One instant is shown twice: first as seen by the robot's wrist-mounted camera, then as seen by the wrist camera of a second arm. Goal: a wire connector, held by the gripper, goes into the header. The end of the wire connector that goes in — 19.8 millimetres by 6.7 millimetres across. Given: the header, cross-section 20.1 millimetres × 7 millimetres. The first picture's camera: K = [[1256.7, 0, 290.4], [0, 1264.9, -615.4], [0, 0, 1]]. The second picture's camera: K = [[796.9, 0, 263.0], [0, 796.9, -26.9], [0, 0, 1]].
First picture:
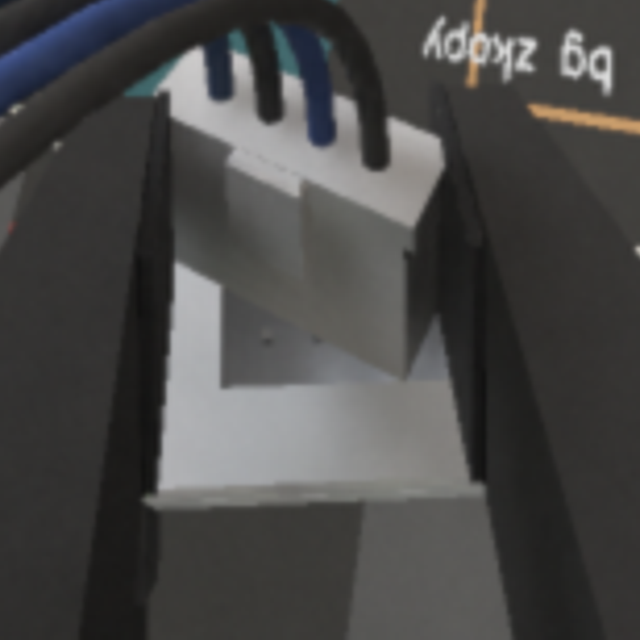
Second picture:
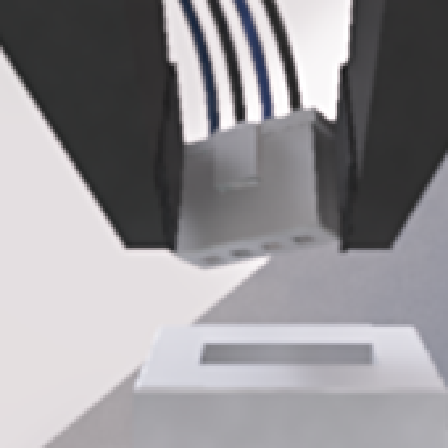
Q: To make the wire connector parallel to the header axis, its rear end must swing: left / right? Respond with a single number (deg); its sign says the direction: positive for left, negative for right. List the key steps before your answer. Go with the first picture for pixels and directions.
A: Leading end at (301, 280)
10 mm back along its center line: (297, 173)
If it were straight, that would be at (304, 255)
The difference has a component of 5.8 px left
At about 14.17 px/mm, that's 5.8 / 14.17 = 0.4 mm
Its rear end leans asin(0.4 / 10) = 2° that way, so its leading end points right
Final answer: -2
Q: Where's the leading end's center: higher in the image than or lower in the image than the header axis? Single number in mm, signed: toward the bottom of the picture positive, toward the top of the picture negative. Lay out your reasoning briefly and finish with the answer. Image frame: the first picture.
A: Leading end at (301, 280), header at (345, 327)
Gap along the axis ≈ 11.1 mm
Pushed straight in, it lands at (299, 304)
Its miss has a component of 22.9 px toward the top of the picture
Scale that way ≈ 15.4 px/mm
Offset = 22.9 / 15.4 = 1.5 mm
Final answer: -1.5
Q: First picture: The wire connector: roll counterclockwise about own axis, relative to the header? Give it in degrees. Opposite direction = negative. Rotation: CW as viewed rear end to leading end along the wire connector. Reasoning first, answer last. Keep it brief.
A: Across its leading end, its midline runs from (190, 224) to (424, 343)
Matched to the header, that would run from (168, 287) to (434, 274)
So it's rolled about 31° clockwise
Final answer: -31
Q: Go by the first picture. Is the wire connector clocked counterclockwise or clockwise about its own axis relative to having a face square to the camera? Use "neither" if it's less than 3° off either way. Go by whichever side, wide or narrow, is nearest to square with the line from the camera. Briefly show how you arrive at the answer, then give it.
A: Across its leading end, its midline runs from (190, 224) to (424, 343)
Square to the camera, that would run from (168, 287) to (434, 274)
So it's rolled about 31° clockwise
Final answer: clockwise
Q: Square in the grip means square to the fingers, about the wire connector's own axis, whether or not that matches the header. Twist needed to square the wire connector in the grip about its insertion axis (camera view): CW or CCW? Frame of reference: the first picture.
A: CCW
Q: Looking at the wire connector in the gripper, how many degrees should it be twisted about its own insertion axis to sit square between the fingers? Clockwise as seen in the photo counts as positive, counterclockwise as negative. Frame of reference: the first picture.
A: -31°
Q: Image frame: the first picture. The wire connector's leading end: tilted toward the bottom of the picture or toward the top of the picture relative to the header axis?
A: down
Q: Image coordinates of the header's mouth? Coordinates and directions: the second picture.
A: (288, 353)
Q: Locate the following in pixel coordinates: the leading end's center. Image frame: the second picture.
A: (257, 249)
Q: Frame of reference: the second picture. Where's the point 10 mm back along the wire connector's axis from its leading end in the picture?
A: (255, 169)
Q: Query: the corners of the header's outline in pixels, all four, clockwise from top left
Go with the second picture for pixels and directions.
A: (203, 342), (372, 342), (380, 365), (198, 365)
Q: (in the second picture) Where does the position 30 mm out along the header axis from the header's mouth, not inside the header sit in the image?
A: (288, 89)
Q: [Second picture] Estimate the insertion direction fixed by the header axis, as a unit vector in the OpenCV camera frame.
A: [0.00, 1.00, -0.10]
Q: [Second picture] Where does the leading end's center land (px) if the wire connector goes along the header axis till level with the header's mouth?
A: (256, 348)
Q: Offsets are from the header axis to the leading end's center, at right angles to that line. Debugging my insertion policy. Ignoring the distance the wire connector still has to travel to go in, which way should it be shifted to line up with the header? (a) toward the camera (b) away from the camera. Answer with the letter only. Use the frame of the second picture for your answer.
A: a
